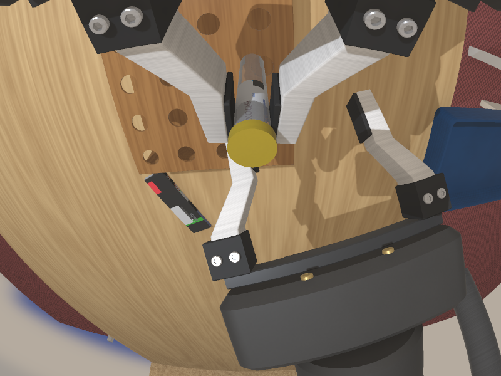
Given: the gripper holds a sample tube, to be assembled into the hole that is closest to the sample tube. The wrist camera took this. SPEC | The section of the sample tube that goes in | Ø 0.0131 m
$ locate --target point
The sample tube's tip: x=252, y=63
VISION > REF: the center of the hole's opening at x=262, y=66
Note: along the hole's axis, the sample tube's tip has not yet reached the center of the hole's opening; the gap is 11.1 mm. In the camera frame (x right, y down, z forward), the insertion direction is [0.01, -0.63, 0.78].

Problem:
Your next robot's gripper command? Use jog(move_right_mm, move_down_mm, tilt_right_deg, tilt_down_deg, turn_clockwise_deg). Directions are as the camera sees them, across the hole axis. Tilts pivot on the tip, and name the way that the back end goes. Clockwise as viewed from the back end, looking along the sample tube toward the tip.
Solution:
jog(6.1, 3.8, 0, -9, 0)

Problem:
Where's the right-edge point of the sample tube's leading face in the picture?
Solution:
x=262, y=63

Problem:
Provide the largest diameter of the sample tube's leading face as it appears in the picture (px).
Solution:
21 px

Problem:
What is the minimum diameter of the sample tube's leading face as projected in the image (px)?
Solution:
19 px

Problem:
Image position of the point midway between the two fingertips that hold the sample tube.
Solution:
x=252, y=126

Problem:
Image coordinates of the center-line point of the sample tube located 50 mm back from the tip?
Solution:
x=252, y=107

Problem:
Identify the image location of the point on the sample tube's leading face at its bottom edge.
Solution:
x=252, y=73

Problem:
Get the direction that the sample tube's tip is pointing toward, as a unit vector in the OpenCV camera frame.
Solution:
[0.00, -0.74, 0.67]

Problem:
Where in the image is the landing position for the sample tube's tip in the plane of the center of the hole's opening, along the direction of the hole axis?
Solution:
x=252, y=60
